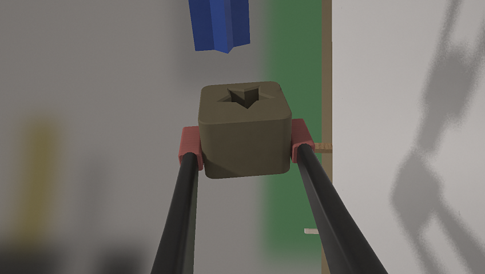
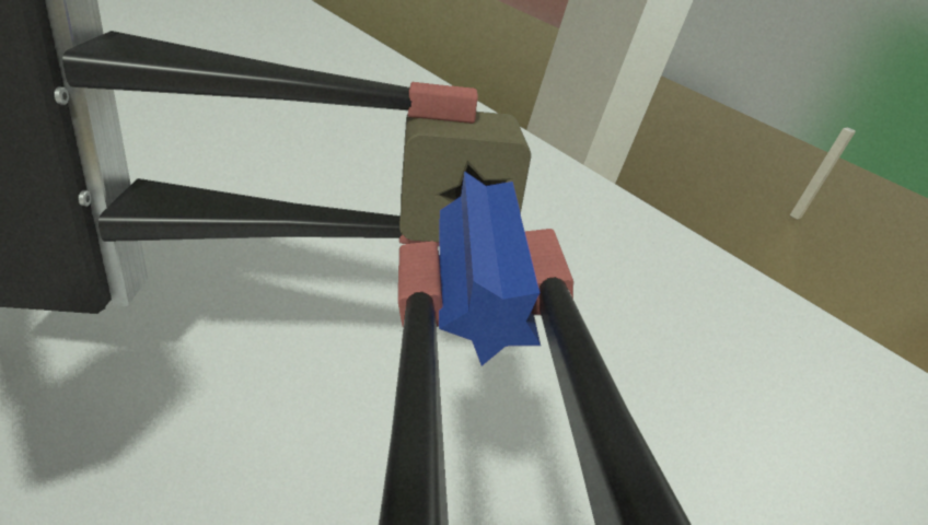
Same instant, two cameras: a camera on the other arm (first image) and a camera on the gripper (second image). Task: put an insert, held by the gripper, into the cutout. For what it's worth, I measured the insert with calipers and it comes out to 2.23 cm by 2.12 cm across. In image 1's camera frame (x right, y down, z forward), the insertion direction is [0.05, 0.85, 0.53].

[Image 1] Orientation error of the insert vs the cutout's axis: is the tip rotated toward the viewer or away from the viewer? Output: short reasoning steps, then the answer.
Tip at (221, 44)
10 mm back along its center line: (218, 19)
If it were straight, that would be at (219, 18)
The difference has a component of 0.2 px toward the viewer
At about 0.52 px/mm, that's 0.2 / 0.52 = 0.4 mm
Its tail end leans asin(0.4 / 10) = 2° that way, so its tip points away from the viewer
So: Away
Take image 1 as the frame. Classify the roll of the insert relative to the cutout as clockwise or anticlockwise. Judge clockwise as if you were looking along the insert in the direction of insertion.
Anticlockwise
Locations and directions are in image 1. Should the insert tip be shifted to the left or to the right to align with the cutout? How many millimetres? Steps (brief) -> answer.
Tip at (221, 44), cutout at (245, 95)
Gap along the axis ≈ 23.9 mm
Pushed straight in, it lands at (225, 98)
Its miss has a component of 19.7 px to the left
Scale that way ≈ 2.24 px/mm
Offset = 19.7 / 2.24 = 8.8 mm
So: 8.8 mm right
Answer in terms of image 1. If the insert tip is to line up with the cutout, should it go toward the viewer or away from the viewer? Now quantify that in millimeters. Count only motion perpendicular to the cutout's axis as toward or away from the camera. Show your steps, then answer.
Image 1: tip at (221, 44), cutout at (245, 95)
Image 2: tip at (480, 206), cutout at (475, 198)
Let g be the gap along the axis, d the offset away from image 1's camera, and s the offset to the right in image 1
s ≈ -8.8 mm
In image 1 it looks 21.0 mm out along the axis: 0.91 g + 0.4 d + 0.01 s = 21.0
In image 2 it looks 1.0 mm across the axis (right is positive): 0.95 d - 0.33 s = 1.0
Solving: g = 24.1 mm, d = -2.0 mm
So: 2.0 mm away
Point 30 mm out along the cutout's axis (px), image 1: (242, 26)
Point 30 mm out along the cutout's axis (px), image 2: (484, 244)
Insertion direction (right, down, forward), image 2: [-0.08, -0.53, 0.84]
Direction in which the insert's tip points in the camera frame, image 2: [-0.03, -0.52, 0.85]
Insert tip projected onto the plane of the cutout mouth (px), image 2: (473, 173)
